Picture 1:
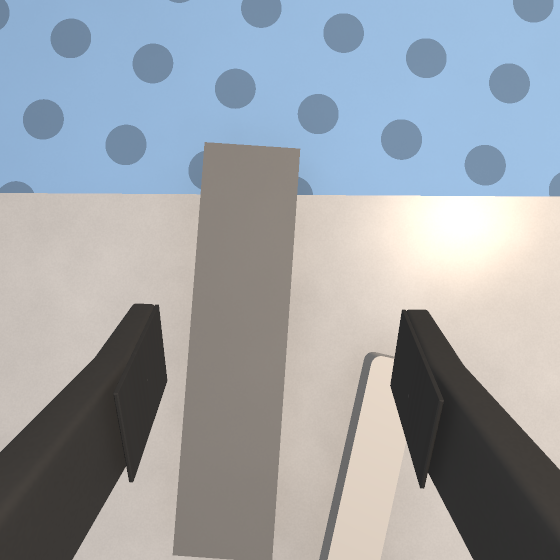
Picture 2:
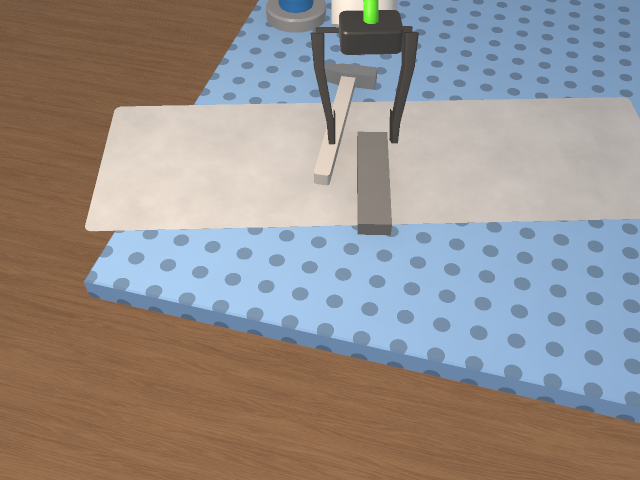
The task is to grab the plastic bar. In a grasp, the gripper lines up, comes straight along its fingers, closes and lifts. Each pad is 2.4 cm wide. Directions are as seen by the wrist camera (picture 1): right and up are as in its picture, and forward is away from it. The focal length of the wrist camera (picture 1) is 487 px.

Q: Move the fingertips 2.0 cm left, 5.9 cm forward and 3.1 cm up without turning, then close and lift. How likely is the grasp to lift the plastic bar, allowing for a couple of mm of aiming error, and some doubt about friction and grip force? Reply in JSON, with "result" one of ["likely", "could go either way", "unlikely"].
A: {"result": "likely"}
